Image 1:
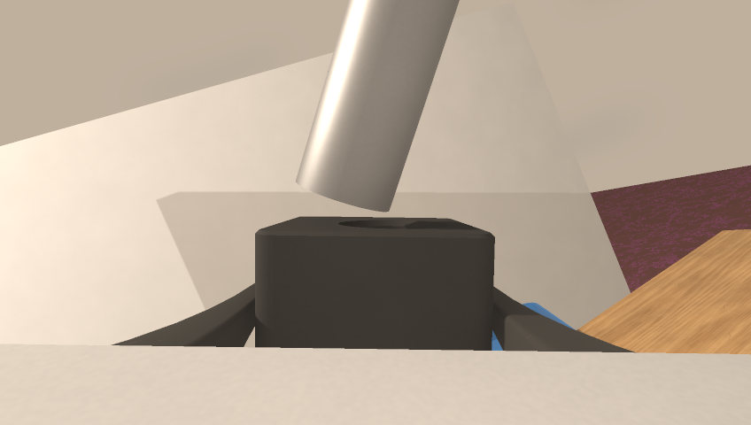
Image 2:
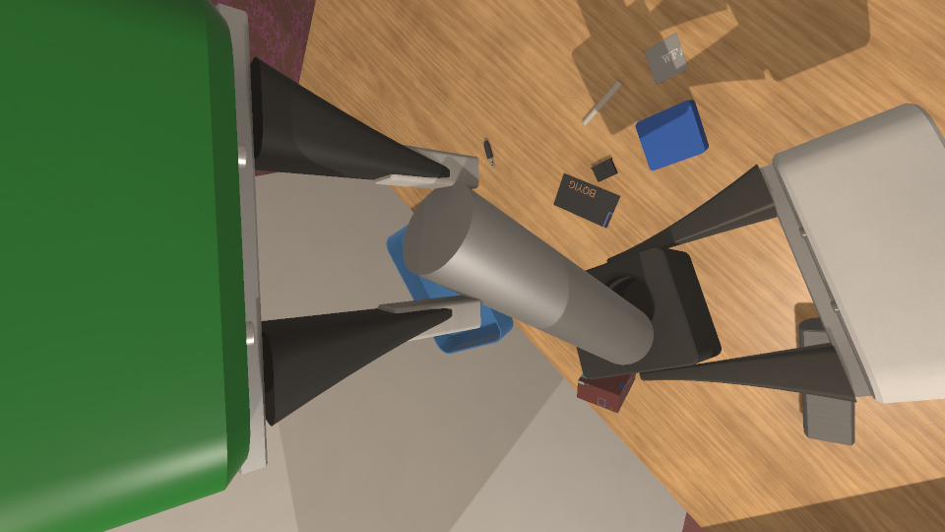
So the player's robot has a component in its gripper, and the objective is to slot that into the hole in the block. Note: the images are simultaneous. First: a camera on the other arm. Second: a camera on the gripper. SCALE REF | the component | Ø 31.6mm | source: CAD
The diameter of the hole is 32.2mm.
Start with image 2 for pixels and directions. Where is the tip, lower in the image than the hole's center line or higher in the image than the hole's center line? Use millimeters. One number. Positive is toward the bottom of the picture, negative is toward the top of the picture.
16.4
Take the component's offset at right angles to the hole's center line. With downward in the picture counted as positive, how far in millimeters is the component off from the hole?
+16.4 mm
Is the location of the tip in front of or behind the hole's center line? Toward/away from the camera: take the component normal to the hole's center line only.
in front
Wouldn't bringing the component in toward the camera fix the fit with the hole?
No
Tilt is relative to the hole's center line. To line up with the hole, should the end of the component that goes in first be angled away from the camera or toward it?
toward
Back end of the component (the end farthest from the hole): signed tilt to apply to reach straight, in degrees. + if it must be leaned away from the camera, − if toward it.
4°
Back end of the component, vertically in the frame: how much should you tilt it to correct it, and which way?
18°, down
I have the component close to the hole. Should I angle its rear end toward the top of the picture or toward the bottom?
Bottom
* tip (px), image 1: (343, 195)
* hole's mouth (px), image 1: (393, 223)
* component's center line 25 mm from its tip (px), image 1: (366, 120)
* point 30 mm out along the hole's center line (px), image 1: (395, 130)
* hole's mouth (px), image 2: (621, 304)
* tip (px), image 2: (623, 334)
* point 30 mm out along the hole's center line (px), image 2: (595, 305)
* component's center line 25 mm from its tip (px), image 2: (601, 322)
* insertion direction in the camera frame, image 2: [0.72, 0.05, 0.70]
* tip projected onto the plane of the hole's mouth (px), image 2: (630, 333)
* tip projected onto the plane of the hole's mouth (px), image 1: (342, 223)
